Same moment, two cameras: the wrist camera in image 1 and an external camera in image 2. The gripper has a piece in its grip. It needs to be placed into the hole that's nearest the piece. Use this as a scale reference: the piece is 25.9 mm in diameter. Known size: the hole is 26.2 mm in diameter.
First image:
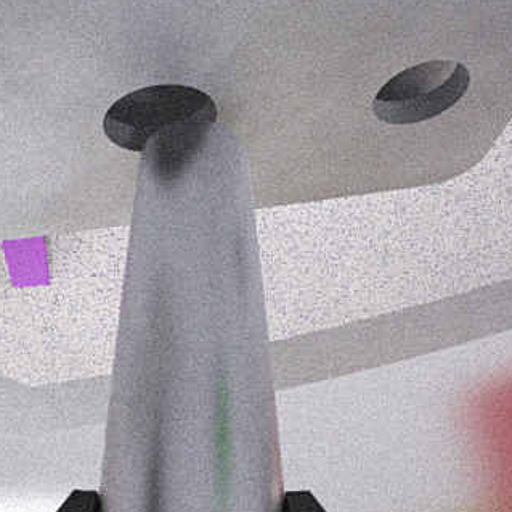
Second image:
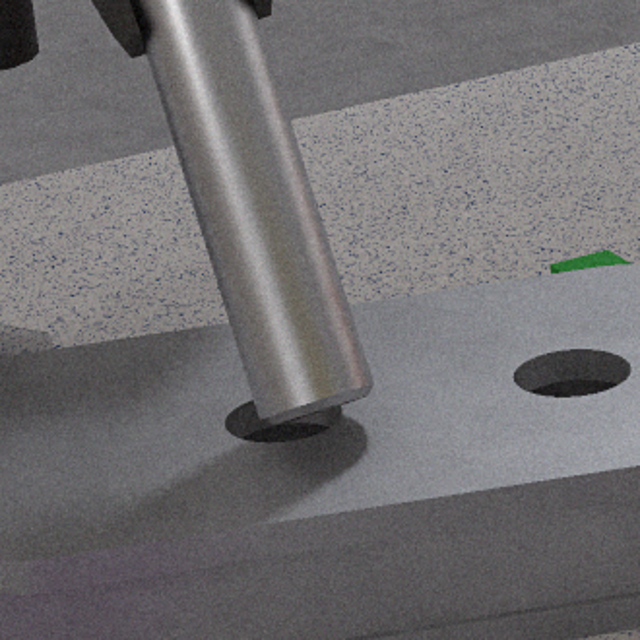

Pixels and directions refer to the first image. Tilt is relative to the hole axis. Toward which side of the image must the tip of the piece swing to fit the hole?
Left
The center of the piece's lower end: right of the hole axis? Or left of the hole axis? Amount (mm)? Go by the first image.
6 mm right
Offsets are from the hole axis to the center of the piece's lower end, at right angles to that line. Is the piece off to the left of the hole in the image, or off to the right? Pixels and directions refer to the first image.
It's off to the right.
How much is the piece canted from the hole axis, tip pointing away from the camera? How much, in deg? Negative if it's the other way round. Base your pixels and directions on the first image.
+27
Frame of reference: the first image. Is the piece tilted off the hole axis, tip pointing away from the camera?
yes
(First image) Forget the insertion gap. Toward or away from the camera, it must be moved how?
Toward the camera
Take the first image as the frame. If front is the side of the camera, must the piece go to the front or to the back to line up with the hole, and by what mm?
To the front, 12 mm.
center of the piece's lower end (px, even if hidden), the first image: x=193, y=162
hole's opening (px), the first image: x=160, y=120
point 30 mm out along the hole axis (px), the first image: x=179, y=241
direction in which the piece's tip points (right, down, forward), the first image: [0.00, -0.57, 0.82]
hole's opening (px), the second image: x=283, y=417
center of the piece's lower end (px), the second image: x=319, y=411
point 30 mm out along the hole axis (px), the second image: x=268, y=290
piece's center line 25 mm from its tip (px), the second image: x=285, y=300
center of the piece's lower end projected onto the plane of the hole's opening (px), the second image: x=322, y=433
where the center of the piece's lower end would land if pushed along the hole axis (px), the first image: x=190, y=144
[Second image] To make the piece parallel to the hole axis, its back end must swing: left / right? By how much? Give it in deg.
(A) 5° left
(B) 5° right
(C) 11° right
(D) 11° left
C
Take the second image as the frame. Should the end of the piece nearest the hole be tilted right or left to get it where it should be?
left
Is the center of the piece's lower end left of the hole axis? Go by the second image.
no
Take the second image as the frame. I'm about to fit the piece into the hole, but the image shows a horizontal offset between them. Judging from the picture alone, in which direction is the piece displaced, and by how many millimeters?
Right, 8 mm.
